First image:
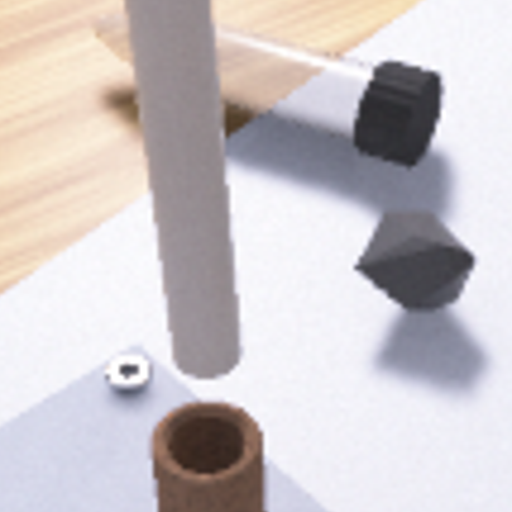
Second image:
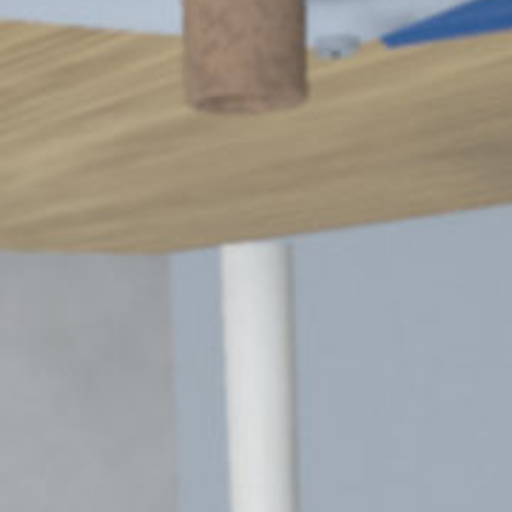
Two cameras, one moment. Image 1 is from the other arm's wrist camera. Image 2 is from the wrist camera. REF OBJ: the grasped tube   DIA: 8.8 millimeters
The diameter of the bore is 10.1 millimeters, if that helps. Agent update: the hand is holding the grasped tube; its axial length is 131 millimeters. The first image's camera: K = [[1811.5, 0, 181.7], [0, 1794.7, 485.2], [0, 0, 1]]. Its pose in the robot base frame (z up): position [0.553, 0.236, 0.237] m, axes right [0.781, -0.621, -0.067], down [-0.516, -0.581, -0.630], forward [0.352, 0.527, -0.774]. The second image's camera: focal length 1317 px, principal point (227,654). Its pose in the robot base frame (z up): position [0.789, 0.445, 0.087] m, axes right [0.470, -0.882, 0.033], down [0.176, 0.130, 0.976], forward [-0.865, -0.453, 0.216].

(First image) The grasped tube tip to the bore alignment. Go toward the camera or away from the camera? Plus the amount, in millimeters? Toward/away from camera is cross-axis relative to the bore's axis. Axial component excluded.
0 mm
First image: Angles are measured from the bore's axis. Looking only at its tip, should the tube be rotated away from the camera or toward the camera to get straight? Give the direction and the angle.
Toward the camera, 3°
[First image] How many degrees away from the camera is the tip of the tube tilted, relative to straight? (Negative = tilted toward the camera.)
3°
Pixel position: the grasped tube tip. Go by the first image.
(207,352)
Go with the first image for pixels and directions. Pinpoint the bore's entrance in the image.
(206,439)
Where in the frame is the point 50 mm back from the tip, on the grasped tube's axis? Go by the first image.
(172,36)
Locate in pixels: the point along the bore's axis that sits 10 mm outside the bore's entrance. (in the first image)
(201,388)
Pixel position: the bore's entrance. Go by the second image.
(246,103)
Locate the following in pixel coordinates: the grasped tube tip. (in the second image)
(257,244)
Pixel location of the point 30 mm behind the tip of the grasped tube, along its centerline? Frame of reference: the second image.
(265,488)
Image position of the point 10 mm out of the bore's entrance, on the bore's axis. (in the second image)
(248,191)
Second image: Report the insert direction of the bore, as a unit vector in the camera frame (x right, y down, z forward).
[-0.03, -0.98, -0.22]
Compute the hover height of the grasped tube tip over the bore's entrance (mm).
16 mm
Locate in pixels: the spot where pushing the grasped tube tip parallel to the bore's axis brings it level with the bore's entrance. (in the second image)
(253,102)
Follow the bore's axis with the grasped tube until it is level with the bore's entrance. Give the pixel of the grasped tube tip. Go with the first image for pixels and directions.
(214,437)
